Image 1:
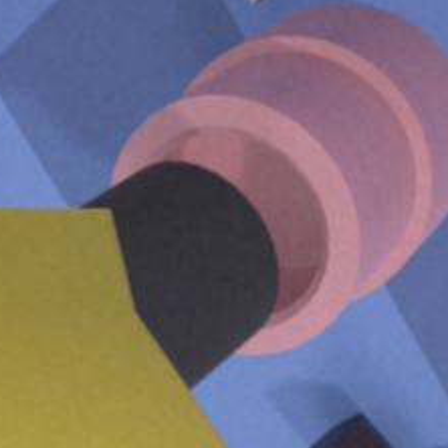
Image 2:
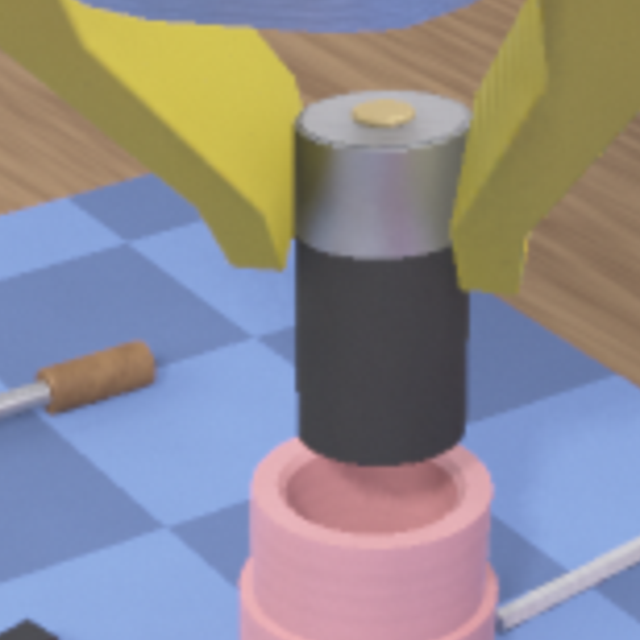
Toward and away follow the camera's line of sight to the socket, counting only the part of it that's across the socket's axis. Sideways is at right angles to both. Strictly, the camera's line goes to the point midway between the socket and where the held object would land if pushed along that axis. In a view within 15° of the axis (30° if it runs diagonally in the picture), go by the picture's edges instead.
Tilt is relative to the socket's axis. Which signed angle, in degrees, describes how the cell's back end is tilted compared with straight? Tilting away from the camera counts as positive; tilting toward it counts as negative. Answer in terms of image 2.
+4.8°
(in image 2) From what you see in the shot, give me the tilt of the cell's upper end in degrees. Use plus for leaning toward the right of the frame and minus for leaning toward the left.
-1.6°
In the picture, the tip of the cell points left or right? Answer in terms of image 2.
right
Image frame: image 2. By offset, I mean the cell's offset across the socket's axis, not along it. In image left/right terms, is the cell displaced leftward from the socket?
No
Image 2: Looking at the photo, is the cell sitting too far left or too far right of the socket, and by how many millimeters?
Too far right, 1.2 mm
